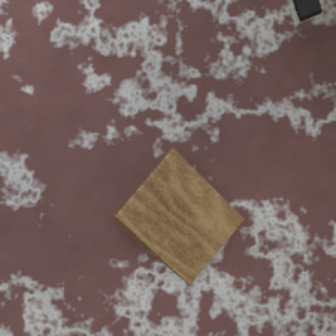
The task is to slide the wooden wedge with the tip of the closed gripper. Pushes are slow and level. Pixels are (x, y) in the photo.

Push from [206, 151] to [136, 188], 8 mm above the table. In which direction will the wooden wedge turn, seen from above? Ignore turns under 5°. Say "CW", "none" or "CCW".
CCW
